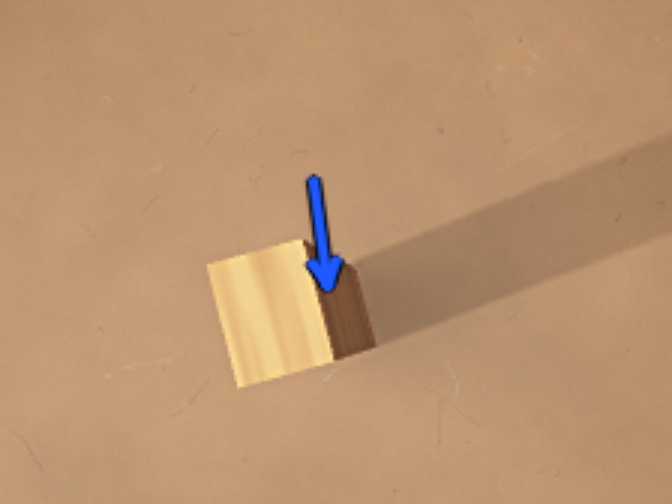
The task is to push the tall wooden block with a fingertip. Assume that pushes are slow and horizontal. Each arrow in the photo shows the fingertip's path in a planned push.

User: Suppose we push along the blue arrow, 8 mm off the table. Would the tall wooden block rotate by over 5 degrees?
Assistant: No
